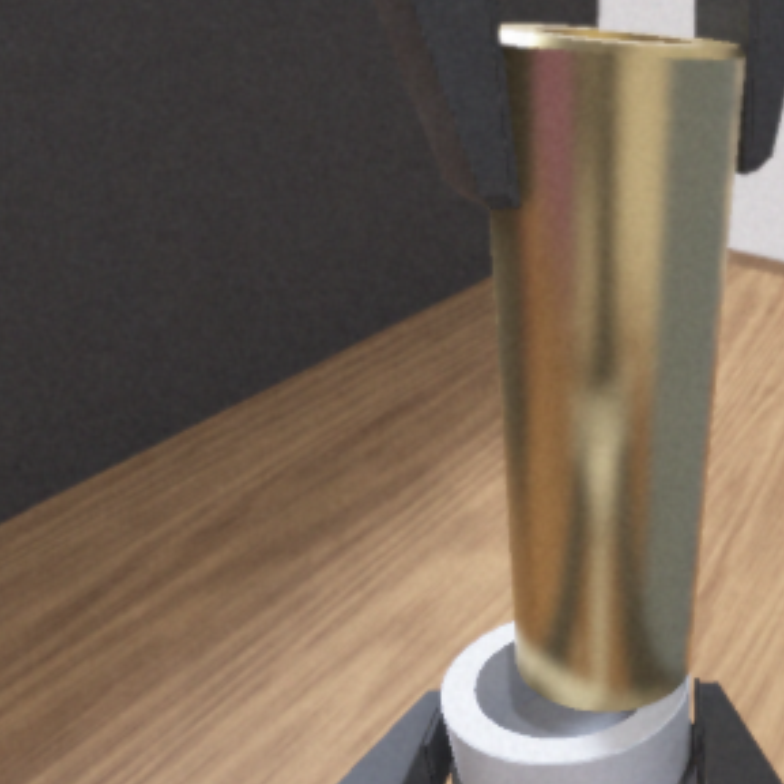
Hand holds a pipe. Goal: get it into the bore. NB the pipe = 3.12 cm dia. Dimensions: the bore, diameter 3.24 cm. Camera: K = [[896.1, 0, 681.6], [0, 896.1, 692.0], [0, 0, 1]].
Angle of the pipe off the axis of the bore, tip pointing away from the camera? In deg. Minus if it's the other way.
0.0
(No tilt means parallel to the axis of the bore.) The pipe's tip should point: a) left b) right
b
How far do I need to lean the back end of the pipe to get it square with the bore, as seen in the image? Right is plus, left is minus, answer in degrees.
-5.2°
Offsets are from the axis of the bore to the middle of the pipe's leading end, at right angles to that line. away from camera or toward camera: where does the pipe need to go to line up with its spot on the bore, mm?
toward camera, 2.5 mm
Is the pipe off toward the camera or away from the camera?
away from the camera
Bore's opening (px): [566, 678]
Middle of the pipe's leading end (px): [604, 656]
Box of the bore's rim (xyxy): [474, 626, 656, 738]
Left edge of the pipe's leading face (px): [516, 659]
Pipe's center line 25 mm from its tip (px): [606, 531]
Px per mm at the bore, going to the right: 5.7
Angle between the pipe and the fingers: 4.8 deg
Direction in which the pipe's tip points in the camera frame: [-0.07, 0.78, 0.62]
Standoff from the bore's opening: 2.0 mm
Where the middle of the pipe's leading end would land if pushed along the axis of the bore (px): [605, 665]
